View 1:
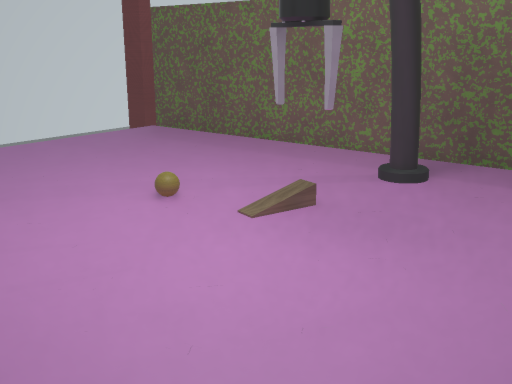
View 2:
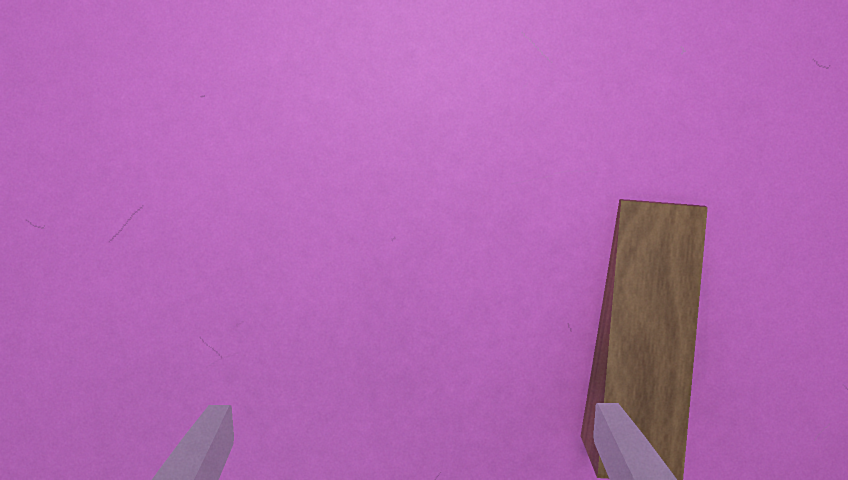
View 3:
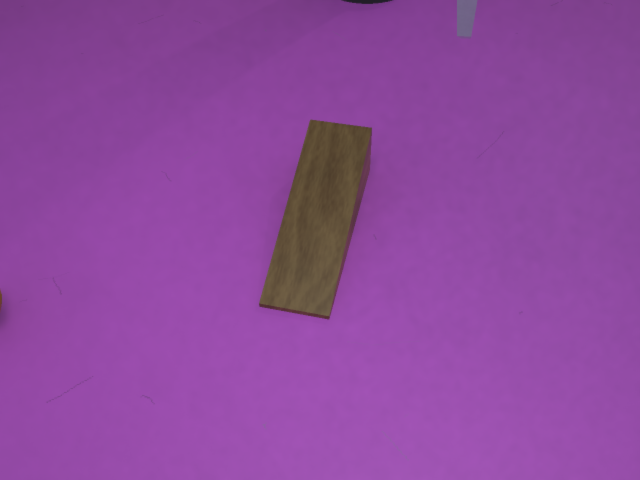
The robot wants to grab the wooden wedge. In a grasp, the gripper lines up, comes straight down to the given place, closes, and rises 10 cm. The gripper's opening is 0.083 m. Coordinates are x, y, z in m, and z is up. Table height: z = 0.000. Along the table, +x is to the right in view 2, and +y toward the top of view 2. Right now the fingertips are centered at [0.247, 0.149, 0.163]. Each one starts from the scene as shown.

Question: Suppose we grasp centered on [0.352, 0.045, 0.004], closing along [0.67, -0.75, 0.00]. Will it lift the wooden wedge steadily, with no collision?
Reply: No.

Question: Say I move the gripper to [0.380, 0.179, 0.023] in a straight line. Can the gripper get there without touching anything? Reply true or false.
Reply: true

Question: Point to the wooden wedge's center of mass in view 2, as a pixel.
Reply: [641, 370]

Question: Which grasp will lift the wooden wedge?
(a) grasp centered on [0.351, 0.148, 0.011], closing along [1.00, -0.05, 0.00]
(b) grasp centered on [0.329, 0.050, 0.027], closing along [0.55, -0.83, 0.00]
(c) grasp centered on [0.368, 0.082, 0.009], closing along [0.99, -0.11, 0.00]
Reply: (c)

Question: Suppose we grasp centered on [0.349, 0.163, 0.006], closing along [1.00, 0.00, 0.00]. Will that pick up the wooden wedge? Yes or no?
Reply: No

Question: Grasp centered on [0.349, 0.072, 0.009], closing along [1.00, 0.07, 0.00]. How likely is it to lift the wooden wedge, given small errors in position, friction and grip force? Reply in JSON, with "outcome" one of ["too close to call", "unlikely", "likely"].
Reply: {"outcome": "likely"}

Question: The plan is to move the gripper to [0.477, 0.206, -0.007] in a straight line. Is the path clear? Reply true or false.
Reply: false

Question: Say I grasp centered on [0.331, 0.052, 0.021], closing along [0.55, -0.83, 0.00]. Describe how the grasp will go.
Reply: It slips out as the fingers close.

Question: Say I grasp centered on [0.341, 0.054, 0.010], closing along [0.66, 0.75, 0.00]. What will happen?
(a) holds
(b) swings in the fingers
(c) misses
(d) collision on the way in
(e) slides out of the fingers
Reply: d

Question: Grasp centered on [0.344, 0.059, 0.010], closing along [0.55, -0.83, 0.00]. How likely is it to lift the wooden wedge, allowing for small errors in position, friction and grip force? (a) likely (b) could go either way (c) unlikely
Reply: b

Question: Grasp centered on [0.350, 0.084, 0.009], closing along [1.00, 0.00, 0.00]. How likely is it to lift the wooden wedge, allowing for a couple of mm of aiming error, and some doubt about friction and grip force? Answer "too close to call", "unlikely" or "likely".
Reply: likely

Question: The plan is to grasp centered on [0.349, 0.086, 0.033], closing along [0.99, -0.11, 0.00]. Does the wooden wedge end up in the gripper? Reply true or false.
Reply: false

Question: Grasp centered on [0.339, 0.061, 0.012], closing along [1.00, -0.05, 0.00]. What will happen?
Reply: It's held firmly, and lifts cleanly.

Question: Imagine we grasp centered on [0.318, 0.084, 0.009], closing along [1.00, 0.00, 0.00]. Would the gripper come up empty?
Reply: Yes
